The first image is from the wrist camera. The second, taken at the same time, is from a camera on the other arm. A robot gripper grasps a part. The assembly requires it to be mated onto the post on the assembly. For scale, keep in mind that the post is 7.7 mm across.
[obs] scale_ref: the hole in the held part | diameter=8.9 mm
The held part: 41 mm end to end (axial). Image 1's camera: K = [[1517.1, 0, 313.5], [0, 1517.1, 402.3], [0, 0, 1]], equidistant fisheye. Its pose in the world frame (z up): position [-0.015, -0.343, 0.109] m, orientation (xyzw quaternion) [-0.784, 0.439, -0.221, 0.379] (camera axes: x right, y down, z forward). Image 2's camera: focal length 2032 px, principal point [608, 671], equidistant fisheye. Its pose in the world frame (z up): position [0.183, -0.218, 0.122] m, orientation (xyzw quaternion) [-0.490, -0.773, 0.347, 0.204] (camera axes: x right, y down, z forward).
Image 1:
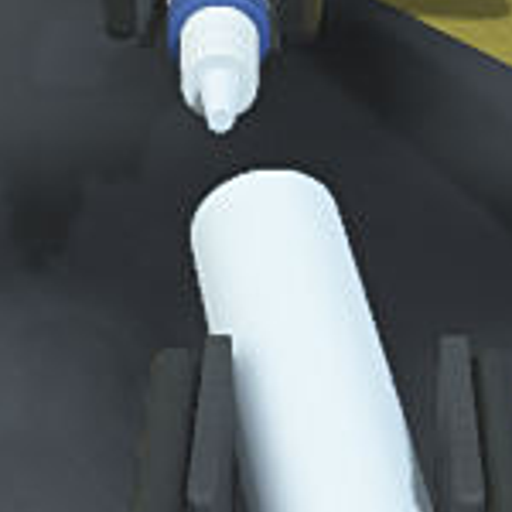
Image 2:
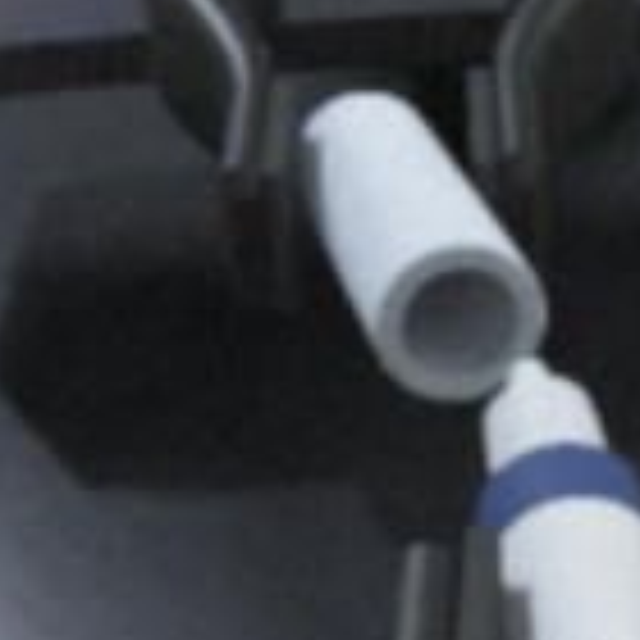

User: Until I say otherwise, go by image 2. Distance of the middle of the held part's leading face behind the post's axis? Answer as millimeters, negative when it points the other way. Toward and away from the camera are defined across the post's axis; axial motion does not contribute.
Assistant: +2.4
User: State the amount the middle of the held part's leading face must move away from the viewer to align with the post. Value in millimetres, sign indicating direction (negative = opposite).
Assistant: -2.4
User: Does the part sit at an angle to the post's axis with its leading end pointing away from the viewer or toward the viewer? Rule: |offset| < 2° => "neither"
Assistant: Toward
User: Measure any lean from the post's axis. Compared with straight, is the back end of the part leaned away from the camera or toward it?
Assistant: Away from the camera
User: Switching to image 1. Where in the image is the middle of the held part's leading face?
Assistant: [264, 226]
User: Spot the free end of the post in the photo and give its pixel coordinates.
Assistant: [220, 120]
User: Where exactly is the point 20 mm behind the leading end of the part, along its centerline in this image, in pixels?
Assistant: [309, 398]
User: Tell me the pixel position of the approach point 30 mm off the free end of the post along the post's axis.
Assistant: [225, 325]
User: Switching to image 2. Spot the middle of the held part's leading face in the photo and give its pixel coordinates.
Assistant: [460, 323]
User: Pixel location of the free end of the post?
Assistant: [527, 374]
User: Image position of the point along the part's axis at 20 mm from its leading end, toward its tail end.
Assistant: [407, 234]
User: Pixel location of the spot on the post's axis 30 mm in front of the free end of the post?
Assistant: [481, 185]
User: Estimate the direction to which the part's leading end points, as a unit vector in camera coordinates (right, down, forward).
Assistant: [0.28, 0.52, -0.81]
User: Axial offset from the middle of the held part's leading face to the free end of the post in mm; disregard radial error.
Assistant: 13.0 mm
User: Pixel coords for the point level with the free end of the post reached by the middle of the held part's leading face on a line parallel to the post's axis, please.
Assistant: [478, 416]
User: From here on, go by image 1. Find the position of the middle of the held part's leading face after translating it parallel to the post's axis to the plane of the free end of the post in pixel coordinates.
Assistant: [259, 146]
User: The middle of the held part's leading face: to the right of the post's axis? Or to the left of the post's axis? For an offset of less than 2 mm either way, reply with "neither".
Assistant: Right
